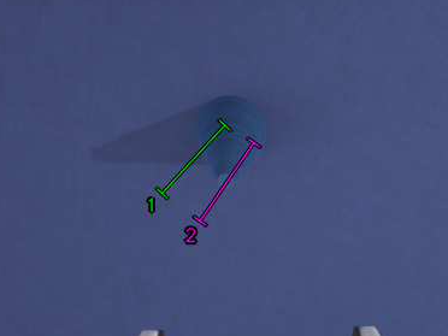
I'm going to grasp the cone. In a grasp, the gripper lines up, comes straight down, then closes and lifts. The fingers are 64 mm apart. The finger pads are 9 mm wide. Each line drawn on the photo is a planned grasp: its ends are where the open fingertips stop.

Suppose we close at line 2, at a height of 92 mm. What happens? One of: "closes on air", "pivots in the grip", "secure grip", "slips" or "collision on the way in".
secure grip
